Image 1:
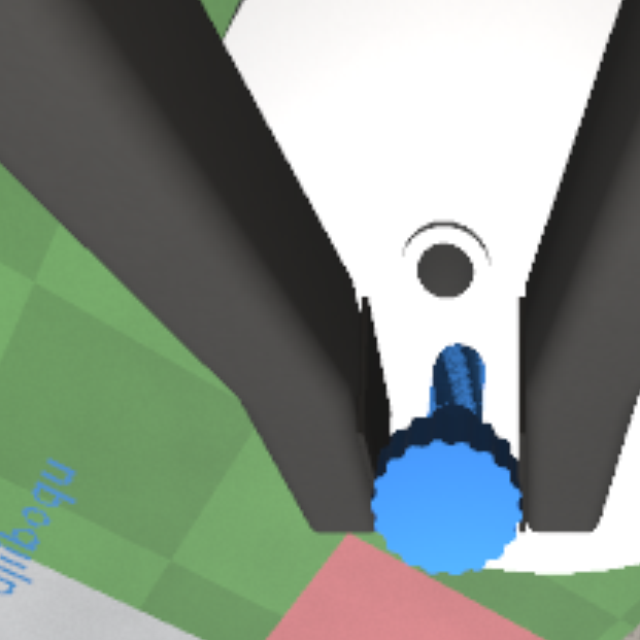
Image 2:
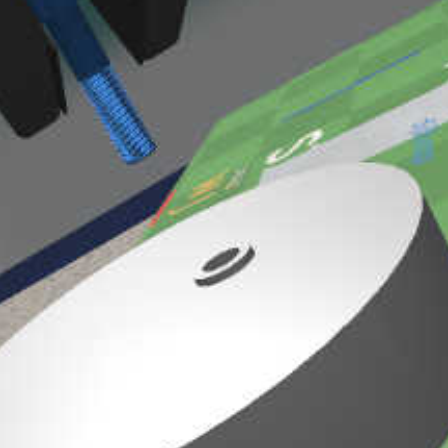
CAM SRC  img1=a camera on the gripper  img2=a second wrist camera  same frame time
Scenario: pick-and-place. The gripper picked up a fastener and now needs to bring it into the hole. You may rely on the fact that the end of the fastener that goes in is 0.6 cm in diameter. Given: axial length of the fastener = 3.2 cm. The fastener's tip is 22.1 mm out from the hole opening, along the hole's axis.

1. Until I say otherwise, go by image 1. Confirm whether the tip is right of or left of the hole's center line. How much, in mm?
Right, 2.5 mm
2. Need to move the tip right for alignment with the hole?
No
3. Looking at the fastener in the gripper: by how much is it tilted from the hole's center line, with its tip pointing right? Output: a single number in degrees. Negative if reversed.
1
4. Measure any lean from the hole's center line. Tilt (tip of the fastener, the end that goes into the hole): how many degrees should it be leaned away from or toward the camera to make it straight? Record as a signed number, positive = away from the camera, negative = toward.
-7°
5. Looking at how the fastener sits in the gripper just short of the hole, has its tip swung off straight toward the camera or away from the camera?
Its tip has swung 7° away from the camera.
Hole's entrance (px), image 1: (445, 271)
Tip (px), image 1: (459, 367)
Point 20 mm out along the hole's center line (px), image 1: (438, 357)
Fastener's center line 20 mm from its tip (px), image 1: (451, 452)
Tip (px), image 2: (141, 155)
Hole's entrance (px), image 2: (220, 259)
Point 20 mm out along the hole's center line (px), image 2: (160, 157)
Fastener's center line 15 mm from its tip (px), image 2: (94, 72)
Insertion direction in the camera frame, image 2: [0.52, 0.82, 0.25]
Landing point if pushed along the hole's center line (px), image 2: (208, 268)
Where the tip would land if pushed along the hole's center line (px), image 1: (465, 272)
